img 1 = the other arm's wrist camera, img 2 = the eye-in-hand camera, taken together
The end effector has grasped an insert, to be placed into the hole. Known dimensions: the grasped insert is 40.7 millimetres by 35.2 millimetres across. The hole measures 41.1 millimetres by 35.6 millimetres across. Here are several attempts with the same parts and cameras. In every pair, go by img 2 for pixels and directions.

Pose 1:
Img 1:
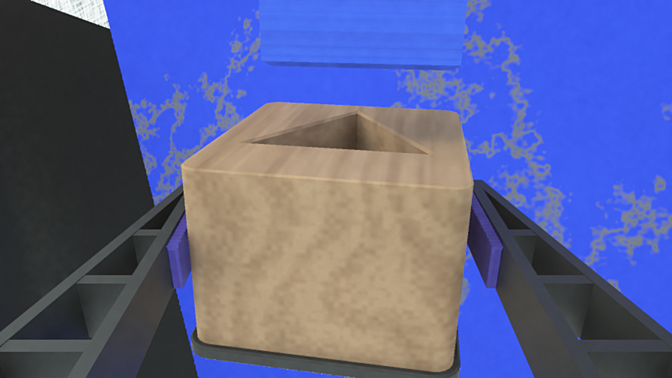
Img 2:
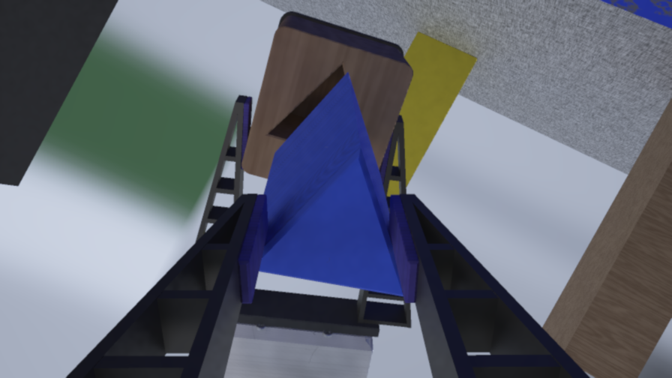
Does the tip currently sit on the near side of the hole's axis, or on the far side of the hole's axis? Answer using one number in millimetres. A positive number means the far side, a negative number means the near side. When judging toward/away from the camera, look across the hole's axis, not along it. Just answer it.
-0.5
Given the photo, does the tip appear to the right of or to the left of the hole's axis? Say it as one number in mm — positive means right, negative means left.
3.7
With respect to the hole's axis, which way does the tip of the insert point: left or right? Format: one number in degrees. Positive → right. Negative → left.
0
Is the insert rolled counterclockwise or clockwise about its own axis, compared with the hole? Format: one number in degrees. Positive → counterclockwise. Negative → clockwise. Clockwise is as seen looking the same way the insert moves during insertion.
5
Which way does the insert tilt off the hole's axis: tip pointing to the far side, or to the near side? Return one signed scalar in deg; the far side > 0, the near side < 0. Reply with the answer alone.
0

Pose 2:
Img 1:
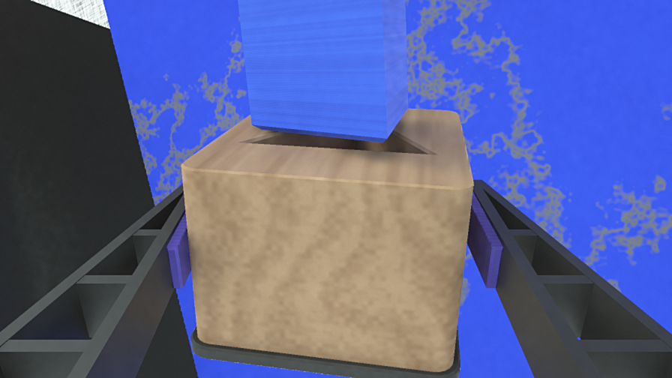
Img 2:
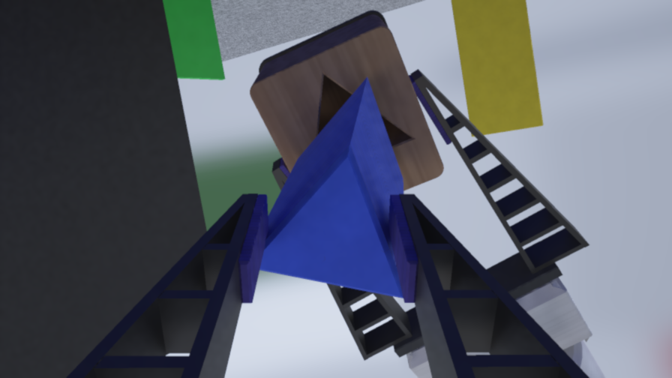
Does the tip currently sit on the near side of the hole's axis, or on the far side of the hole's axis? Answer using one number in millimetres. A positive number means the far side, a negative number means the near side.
2.0
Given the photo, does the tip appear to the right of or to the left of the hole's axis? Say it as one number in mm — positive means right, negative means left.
1.9
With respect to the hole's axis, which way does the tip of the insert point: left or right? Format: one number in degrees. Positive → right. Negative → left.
6
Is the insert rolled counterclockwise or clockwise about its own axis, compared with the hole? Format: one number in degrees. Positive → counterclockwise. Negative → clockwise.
-33
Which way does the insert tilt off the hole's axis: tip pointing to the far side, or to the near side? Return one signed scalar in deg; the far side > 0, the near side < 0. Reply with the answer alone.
3

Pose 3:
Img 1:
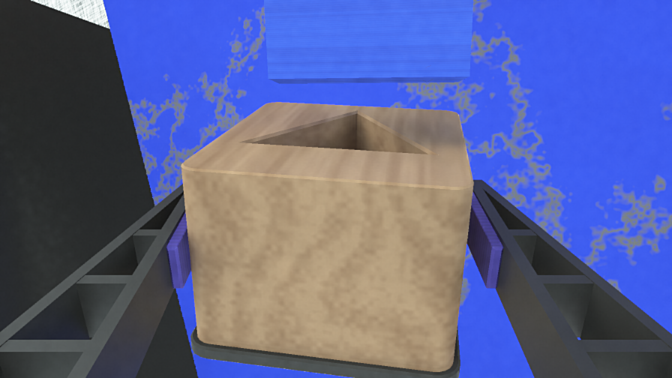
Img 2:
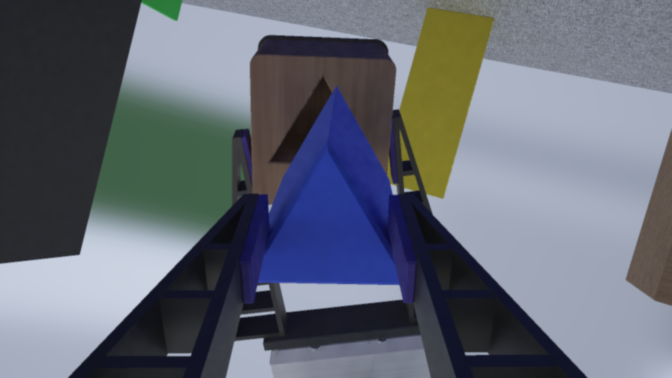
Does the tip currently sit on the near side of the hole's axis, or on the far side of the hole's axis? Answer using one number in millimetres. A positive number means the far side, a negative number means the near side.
0.5
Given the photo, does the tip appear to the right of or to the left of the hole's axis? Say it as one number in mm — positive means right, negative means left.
5.7
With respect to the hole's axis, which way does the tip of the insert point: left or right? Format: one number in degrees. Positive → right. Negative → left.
3
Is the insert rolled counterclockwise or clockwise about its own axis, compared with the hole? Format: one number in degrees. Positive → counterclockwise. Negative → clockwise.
2
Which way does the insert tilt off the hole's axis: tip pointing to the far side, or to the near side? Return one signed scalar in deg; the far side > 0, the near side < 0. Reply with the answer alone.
5
